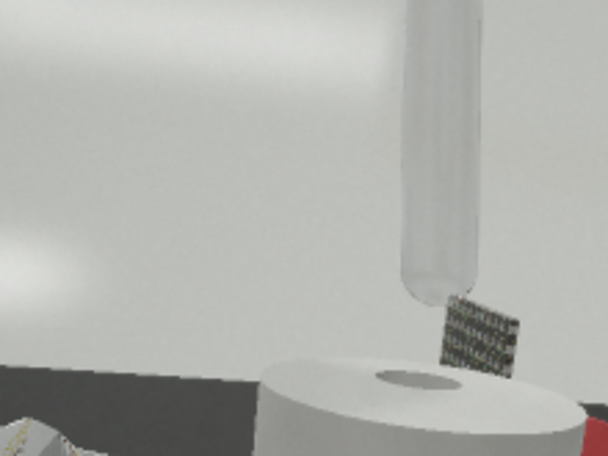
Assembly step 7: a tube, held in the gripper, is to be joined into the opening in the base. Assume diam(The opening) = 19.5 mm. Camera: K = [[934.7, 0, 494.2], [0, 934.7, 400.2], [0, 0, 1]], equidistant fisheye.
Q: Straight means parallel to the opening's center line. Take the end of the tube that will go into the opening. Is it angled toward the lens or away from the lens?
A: Toward the lens
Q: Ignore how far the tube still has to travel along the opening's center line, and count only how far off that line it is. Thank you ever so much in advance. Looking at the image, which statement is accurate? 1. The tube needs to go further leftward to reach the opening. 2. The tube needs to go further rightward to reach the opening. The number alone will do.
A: 1
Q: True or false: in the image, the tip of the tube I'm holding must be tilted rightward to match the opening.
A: False
